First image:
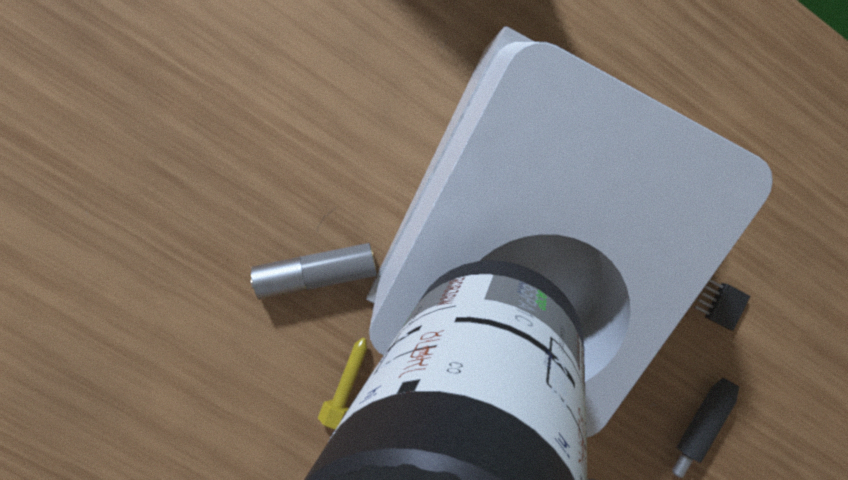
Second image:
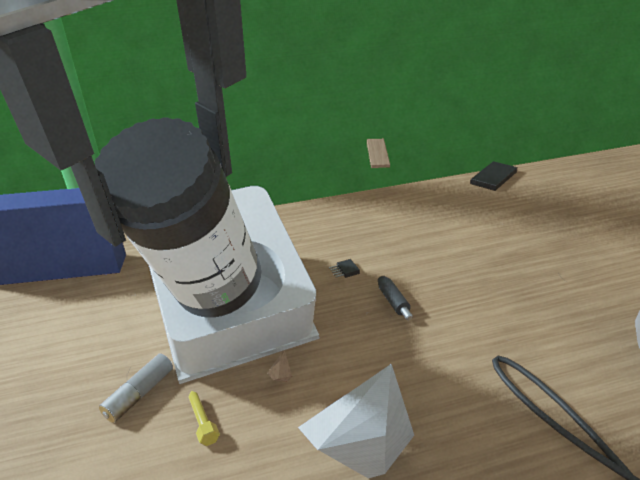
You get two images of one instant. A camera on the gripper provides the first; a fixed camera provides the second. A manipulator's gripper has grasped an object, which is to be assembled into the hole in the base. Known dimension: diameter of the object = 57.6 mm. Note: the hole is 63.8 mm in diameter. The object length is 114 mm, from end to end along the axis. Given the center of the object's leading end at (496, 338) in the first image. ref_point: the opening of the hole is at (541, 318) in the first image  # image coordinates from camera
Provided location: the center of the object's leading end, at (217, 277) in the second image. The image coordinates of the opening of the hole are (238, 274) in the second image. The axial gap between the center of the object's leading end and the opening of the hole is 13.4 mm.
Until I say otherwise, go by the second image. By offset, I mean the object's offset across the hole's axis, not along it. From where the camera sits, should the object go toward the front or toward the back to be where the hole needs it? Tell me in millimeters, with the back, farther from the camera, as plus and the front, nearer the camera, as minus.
+11.7 mm
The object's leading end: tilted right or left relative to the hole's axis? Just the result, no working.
right
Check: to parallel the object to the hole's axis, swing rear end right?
yes
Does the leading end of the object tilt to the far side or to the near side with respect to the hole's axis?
far side
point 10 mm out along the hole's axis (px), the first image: (546, 331)
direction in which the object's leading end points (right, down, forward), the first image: [0.24, -0.29, 0.92]
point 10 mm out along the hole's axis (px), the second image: (237, 264)
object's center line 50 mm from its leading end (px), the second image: (193, 235)
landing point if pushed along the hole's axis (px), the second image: (219, 290)
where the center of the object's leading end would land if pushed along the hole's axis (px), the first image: (491, 320)
